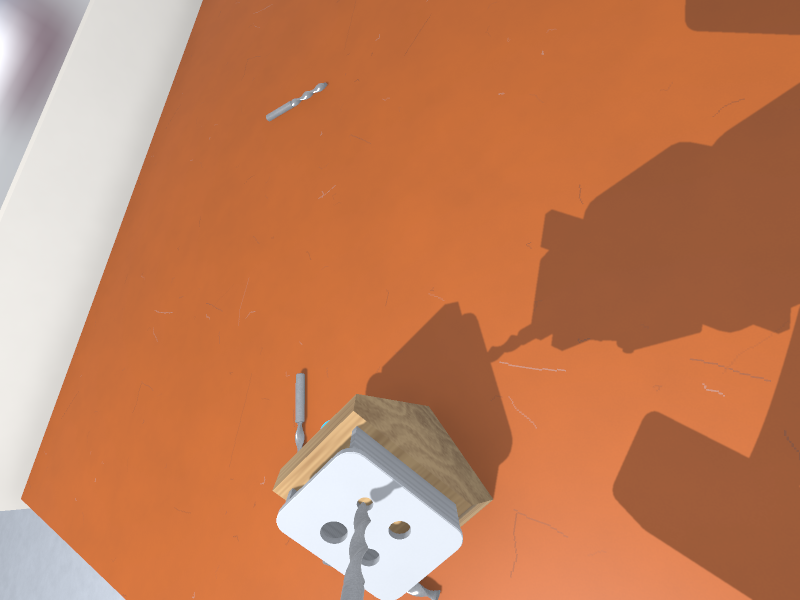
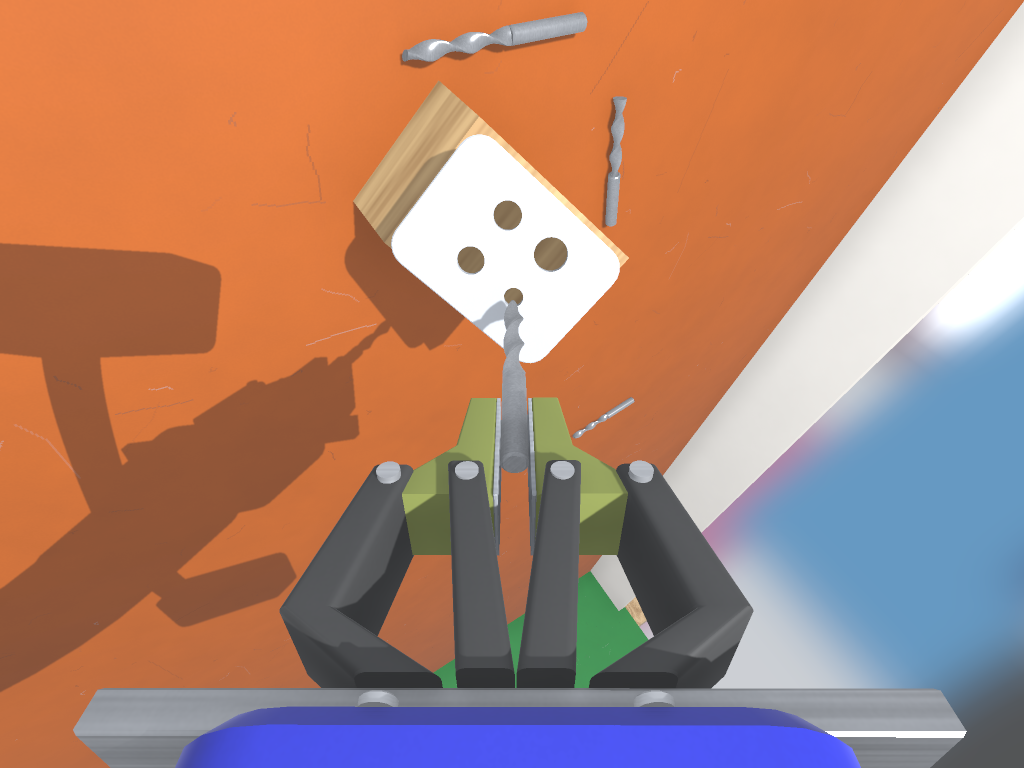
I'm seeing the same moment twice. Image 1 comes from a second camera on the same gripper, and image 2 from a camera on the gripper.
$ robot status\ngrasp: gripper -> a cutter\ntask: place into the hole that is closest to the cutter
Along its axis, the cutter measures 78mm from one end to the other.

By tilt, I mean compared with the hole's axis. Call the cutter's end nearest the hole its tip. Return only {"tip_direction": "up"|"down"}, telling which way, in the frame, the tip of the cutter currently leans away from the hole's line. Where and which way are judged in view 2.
{"tip_direction": "up"}

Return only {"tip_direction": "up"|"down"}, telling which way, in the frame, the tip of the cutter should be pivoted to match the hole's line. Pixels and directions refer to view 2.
{"tip_direction": "down"}

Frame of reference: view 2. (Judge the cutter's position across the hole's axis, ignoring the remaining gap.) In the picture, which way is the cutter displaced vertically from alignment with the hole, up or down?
Down

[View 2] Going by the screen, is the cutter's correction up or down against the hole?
The correction is up on the screen.

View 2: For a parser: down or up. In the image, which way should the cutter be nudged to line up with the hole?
up
